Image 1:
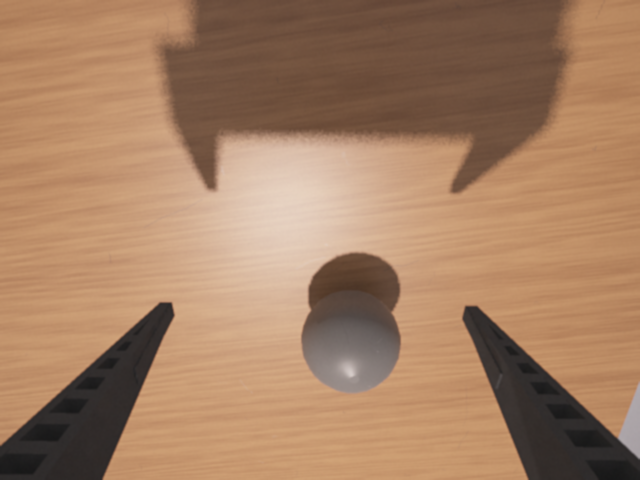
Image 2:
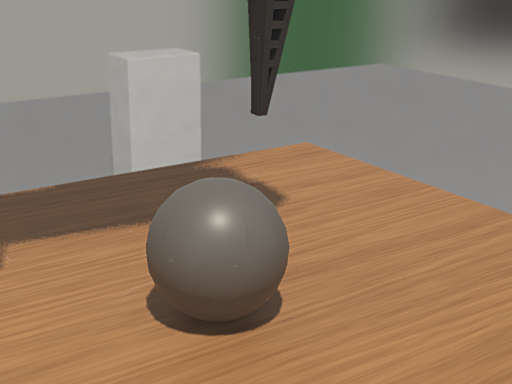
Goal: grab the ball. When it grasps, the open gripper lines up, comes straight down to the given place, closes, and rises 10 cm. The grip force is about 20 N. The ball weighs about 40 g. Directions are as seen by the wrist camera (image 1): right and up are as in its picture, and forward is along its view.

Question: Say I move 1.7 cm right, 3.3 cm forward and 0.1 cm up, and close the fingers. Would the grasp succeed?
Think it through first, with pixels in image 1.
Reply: Open fingertips: (239, 294) and (473, 297)
Their height above the table: 3.2 cm
Way in: clear.
Between the pads: nothing. They close 0.5 cm to the side of it.
Answer: No.

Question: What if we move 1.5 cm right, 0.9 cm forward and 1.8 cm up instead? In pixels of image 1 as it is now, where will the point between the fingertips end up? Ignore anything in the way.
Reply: (355, 259)

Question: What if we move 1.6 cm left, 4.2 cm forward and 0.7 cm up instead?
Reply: (284, 278)
